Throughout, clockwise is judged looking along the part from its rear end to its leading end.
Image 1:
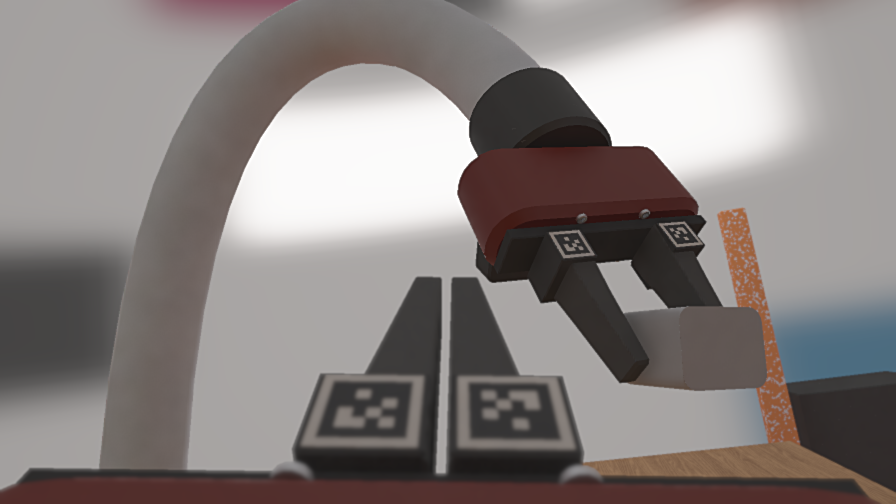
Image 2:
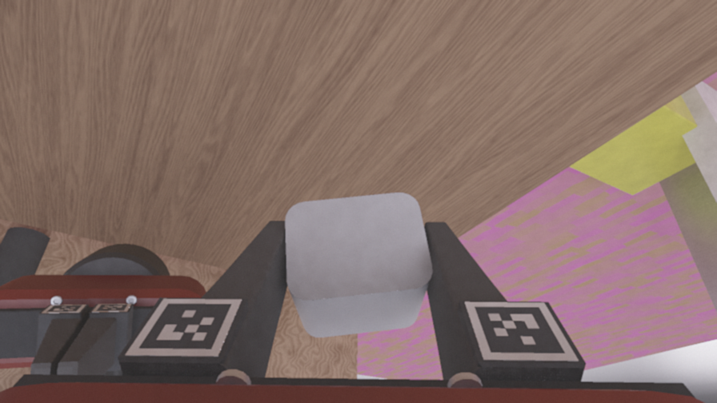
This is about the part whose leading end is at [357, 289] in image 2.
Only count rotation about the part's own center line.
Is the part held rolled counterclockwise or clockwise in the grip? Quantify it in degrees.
Counterclockwise, 7 deg
